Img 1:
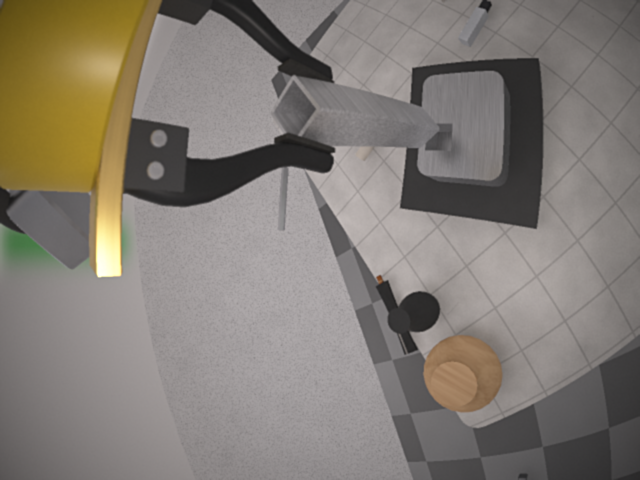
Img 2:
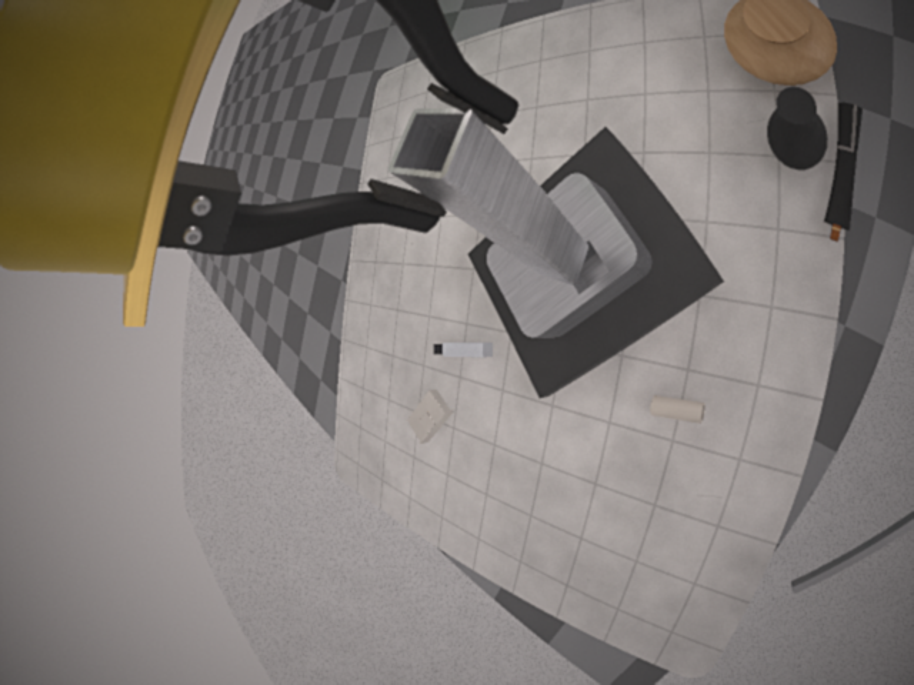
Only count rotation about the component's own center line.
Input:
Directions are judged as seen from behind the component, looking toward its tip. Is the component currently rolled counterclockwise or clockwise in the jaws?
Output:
Counterclockwise
